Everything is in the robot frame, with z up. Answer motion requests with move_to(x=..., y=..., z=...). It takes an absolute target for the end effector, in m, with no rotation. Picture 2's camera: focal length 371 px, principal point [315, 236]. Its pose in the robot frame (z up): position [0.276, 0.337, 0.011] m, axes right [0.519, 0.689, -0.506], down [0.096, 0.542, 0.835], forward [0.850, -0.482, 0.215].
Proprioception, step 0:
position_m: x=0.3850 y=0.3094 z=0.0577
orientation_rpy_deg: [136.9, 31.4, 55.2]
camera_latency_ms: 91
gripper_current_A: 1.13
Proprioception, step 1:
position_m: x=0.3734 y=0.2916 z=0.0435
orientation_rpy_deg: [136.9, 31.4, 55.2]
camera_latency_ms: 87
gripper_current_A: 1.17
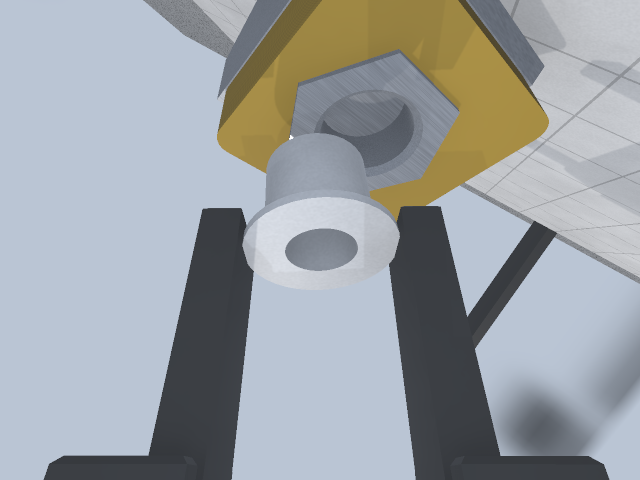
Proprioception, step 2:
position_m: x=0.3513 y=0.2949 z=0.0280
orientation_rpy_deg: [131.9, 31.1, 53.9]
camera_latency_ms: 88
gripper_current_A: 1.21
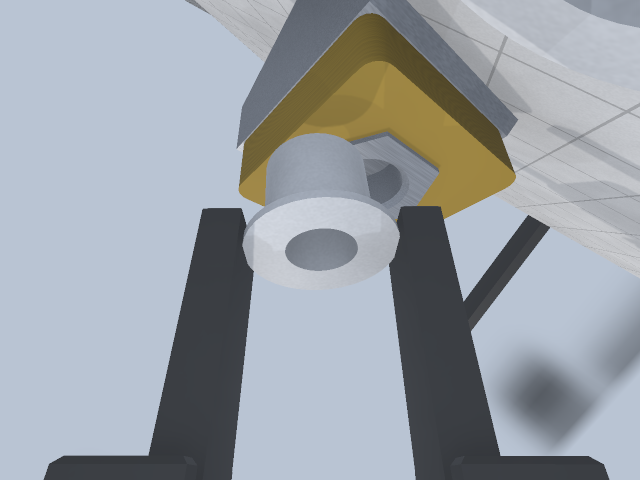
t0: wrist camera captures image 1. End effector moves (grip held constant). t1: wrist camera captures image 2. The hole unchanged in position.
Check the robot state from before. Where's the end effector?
x=0.3513 y=0.2949 z=0.0280
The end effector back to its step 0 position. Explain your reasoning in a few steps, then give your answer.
Now at x=0.3513 y=0.2949 z=0.0280
Move by x=0.0337 y=0.0145 z=0.0297
x: 0.3513 + 0.0337 = 0.3850
y: 0.2949 + 0.0145 = 0.3094
z: 0.0280 + 0.0297 = 0.0577
Answer: move_to(x=0.3850, y=0.3094, z=0.0577)
